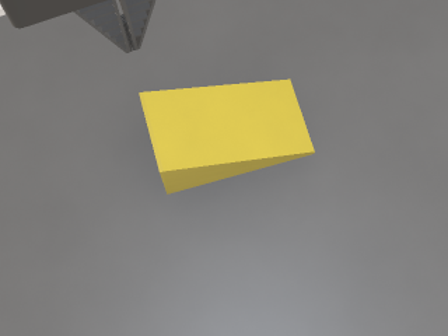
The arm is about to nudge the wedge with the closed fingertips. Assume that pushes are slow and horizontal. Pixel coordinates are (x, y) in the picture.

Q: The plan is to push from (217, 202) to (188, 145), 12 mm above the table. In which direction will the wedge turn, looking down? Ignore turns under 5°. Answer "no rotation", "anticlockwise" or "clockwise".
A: clockwise
